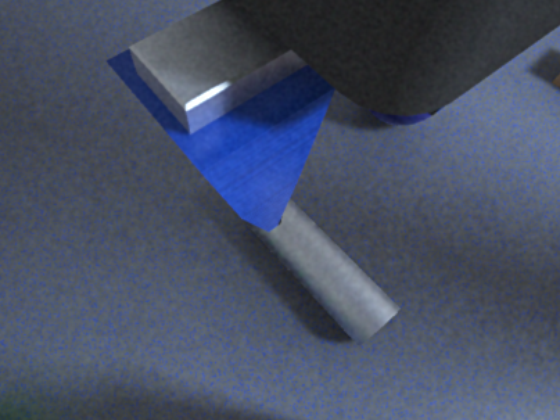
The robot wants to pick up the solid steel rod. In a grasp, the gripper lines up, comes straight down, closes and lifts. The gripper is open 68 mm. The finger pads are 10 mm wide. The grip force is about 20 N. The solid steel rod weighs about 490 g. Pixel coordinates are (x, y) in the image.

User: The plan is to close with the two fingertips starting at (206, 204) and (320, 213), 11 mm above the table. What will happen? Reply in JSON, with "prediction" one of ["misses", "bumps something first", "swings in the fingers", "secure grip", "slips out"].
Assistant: {"prediction": "slips out"}
